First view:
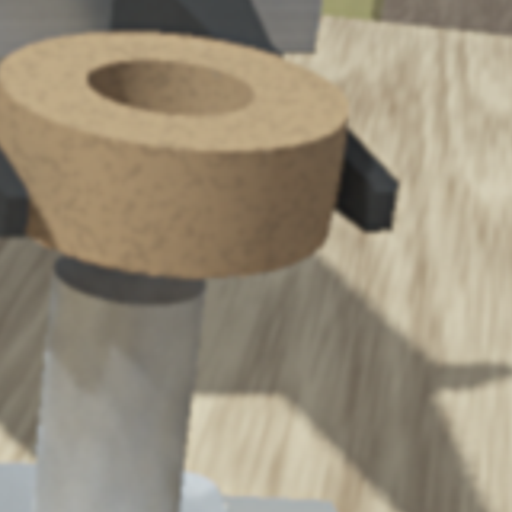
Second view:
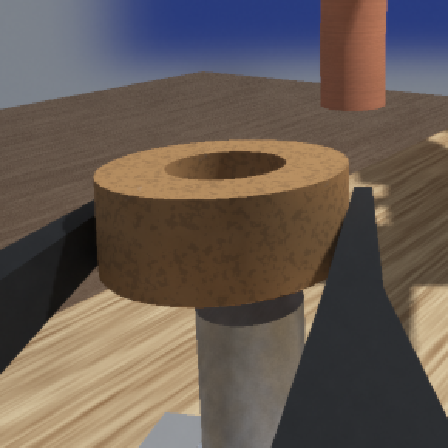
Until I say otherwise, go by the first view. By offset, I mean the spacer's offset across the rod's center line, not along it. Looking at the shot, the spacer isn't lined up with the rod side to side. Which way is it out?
Right
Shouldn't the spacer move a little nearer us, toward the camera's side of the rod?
Yes
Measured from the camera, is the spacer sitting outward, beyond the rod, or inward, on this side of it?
Outward
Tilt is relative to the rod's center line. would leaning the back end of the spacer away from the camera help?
yes
